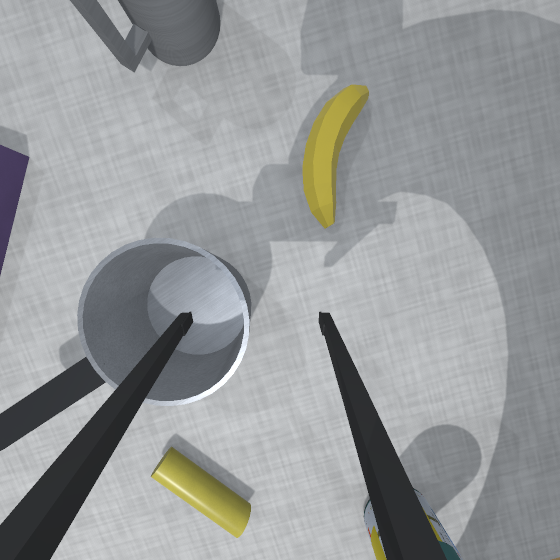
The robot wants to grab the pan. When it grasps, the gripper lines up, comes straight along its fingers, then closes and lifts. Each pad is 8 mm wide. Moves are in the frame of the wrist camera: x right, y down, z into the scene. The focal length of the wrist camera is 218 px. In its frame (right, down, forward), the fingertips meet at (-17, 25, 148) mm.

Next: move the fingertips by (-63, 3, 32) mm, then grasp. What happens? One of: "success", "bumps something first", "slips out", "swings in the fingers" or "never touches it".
bumps something first
